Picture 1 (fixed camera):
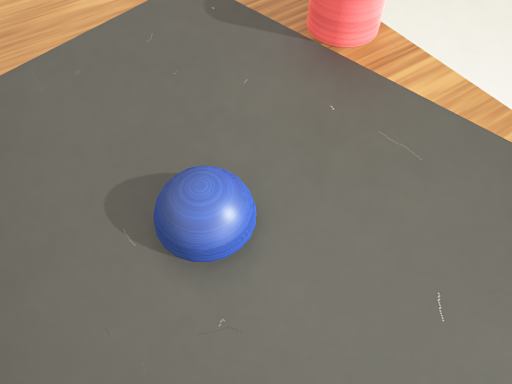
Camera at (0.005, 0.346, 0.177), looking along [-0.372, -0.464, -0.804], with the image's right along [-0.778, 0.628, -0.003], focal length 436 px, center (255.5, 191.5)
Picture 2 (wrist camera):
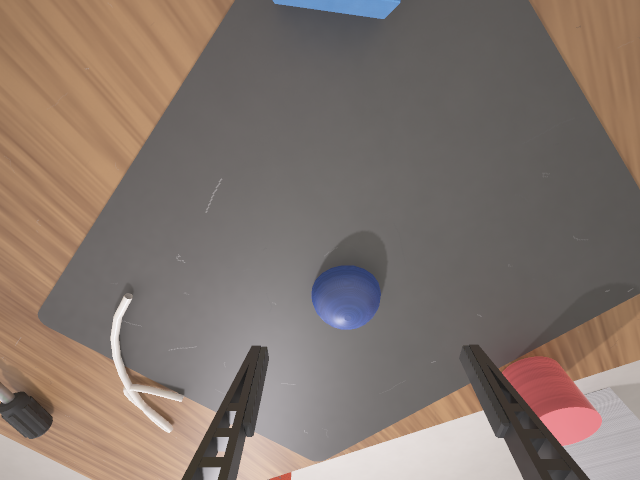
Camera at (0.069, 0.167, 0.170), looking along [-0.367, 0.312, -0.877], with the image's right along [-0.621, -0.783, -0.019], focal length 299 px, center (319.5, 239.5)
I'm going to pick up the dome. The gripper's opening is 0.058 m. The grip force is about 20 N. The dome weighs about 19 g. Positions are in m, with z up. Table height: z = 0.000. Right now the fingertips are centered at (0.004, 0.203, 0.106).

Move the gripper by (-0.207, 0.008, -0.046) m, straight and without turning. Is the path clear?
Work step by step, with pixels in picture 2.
Path of the gripper's tip: (363, 351) to (515, 468)
Height above the table: 0.106 m to 0.061 m
Nothing is in the way.
Answer: Yes

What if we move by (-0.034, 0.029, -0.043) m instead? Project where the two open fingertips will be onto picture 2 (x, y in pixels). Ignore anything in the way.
(287, 345) and (403, 345)

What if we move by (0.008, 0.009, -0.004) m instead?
(233, 340) and (417, 340)
